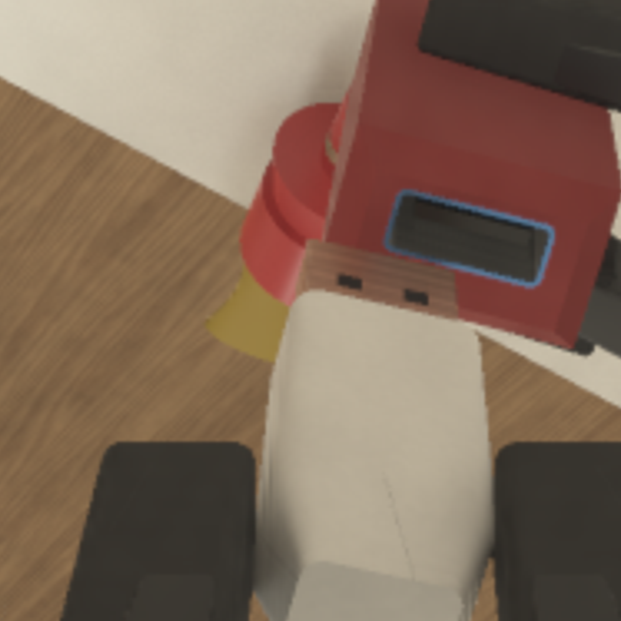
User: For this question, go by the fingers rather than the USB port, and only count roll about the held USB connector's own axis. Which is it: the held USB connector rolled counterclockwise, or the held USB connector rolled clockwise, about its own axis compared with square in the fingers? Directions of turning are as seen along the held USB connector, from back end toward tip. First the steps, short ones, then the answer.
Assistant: Across its tip, its midline runs from [302, 261] to [448, 294]
Square in the fingers, that would run from [300, 277] to [451, 278]
So it's rolled about 14° clockwise
Final answer: clockwise
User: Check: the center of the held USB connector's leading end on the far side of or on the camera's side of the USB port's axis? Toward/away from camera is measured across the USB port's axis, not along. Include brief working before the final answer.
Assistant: Tip at [375, 277], USB port at [469, 238]
Gap along the axis ≈ 3.6 mm
Pushed straight in, it lands at [378, 256]
Its miss has a component of 24.7 px away from the camera
Scale that way ≈ 11.18 px/mm
Offset = 24.7 / 11.18 = 2.2 mm
Final answer: far side
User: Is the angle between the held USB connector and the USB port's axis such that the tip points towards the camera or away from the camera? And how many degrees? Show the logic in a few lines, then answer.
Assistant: Tip at [375, 277]
30 mm back along its center line: [373, 516]
If it were straight, that would be at [347, 511]
The difference has a component of 3.5 px away from the camera
At about 13.78 px/mm, that's 3.5 / 13.78 = 0.3 mm
Its back end leans asin(0.3 / 30) = 1° that way, so its tip points towards the camera
Final answer: towards, 1°
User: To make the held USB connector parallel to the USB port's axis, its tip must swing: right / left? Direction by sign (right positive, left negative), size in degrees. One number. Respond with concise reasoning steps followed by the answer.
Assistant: Tip at [375, 277]
30 mm back along its center line: [373, 516]
If it were straight, that would be at [347, 511]
The difference has a component of 25.9 px right
At about 15.83 px/mm, that's 25.9 / 15.83 = 1.6 mm
Its back end leans asin(1.6 / 30) = 3° that way, so its tip points left
Final answer: 3
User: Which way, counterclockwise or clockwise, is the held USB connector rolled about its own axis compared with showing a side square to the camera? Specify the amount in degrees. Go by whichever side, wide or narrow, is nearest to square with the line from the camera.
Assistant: clockwise, 14°
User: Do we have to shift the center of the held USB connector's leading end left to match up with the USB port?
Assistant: no
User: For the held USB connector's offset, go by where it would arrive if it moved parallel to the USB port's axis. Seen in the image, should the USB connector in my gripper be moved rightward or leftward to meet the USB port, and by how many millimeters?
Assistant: Rightward, 7.3 mm
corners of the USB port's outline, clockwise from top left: [402, 192], [551, 230], [534, 283], [387, 245]
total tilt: 3°
